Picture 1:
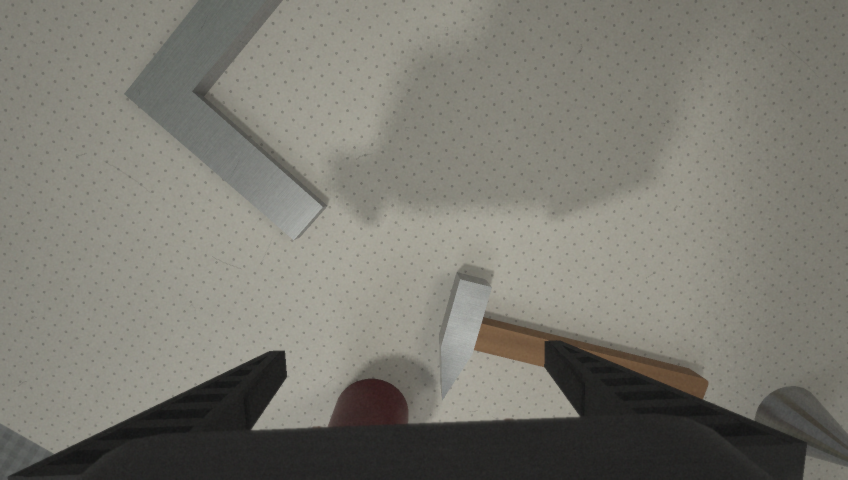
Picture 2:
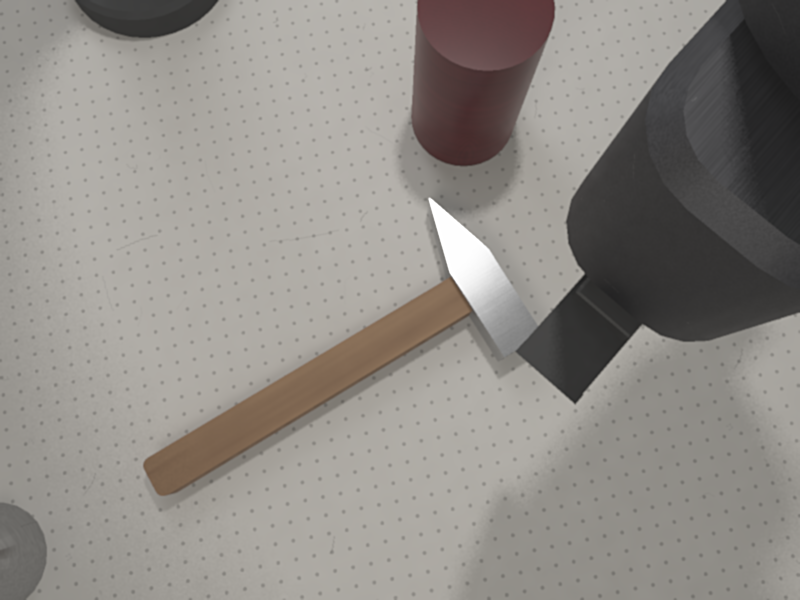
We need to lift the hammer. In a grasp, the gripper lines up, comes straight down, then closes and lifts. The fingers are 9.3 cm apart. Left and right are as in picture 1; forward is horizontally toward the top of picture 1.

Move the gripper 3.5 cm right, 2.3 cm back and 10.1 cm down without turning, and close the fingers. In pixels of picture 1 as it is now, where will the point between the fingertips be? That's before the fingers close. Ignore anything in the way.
(471, 321)

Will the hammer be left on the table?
Yes

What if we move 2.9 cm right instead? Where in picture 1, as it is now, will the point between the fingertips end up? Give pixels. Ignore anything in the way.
(497, 357)

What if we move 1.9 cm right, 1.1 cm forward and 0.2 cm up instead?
(471, 332)

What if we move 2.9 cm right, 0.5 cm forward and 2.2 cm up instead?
(511, 375)

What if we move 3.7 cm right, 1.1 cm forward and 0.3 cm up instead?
(521, 331)

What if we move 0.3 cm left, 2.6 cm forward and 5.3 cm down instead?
(409, 260)

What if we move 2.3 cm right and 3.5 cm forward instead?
(482, 263)

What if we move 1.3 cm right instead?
(451, 358)

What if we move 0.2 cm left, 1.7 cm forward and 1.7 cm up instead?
(408, 331)
